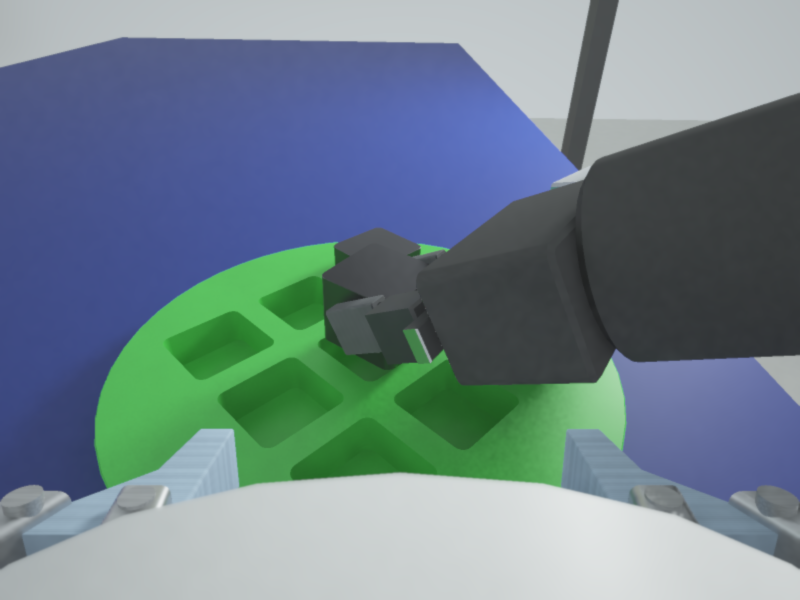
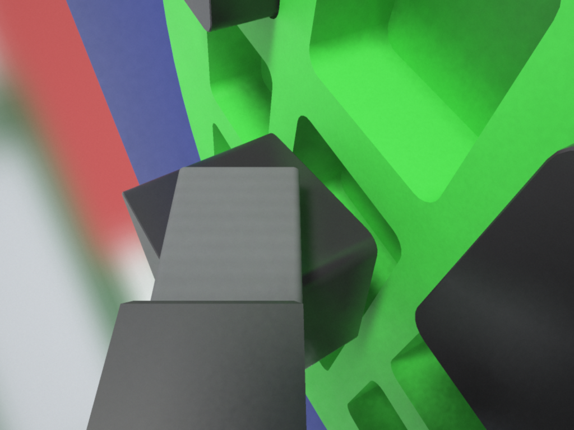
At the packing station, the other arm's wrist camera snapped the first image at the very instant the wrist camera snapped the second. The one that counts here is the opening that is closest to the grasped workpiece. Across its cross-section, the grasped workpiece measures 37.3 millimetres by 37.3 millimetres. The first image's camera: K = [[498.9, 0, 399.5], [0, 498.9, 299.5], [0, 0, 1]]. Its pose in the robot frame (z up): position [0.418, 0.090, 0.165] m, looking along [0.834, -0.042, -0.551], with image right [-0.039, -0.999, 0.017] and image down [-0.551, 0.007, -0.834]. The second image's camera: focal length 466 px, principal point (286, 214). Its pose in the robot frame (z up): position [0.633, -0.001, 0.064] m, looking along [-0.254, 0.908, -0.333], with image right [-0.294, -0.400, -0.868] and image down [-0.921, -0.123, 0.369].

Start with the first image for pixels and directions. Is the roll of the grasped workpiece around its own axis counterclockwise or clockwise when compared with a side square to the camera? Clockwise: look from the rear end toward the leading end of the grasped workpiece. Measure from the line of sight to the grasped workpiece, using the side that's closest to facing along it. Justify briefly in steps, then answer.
Across its leading end, its midline runs from (347, 317) to (413, 349)
Square to the camera, that would run from (338, 331) to (420, 334)
So it's rolled about 35° clockwise
Answer: clockwise
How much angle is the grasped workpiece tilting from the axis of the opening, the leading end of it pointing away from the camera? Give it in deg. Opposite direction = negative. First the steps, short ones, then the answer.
If it were straight, the grasped workpiece would be seen about 53° from end-on
It's seen about 51° from end-on
Its rear end leans 53 - 51 = 2° towards the camera, so its leading end points away from the camera
Answer: 2
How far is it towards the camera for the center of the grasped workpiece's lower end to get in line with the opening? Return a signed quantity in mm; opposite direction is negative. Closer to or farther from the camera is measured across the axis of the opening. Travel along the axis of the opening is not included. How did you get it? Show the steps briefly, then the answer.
The first image: leading end at (379, 333), opening at (372, 344)
The second image: leading end at (313, 238), opening at (331, 222)
Let g be the gap along the axis, d the offset away from the first image's camera, and s the offset to the right in the first image
s ≈ 3.3 mm
In the first image it looks 5.0 mm out along the axis: 0.78 g + 0.62 d - 0.01 s = 5.0
In the second image it looks 1.5 mm across the axis (down is positive): -0.95 d + 0.32 s = 1.5
Solving: g = 6.8 mm, d = -0.5 mm
Answer: -0.5
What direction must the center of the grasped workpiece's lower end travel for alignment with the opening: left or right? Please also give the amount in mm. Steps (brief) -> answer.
Leading end at (379, 333), opening at (372, 344)
Gap along the axis ≈ 6.8 mm
Pushed straight in, it lands at (379, 344)
Its miss has a component of 7.1 px right
Scale that way ≈ 2.15 px/mm
Offset = 7.1 / 2.15 = 3.3 mm
Answer: left, 3.3 mm
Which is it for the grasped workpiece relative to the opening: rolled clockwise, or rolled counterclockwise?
counterclockwise
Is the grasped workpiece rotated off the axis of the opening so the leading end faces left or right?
left
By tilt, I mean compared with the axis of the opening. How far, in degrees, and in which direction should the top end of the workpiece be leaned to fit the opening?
2° to the left
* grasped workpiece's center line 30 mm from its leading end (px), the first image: (381, 277)
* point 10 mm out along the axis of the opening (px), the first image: (372, 326)
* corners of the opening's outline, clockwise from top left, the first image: (313, 343), (374, 310), (431, 344), (369, 384)
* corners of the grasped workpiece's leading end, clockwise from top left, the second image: (267, 126), (381, 242), (356, 342), (272, 235)
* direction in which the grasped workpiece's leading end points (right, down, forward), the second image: [0.84, -0.40, 0.35]
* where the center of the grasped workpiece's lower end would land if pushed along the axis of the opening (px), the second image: (339, 226)
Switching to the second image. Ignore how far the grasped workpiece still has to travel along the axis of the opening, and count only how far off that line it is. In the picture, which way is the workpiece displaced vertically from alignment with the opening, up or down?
Down
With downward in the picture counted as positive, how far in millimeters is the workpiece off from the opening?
+1.6 mm
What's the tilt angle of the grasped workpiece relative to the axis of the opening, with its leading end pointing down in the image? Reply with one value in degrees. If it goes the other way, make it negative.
-2
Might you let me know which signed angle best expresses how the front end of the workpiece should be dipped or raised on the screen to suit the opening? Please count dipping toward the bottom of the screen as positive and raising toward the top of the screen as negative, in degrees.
+2°
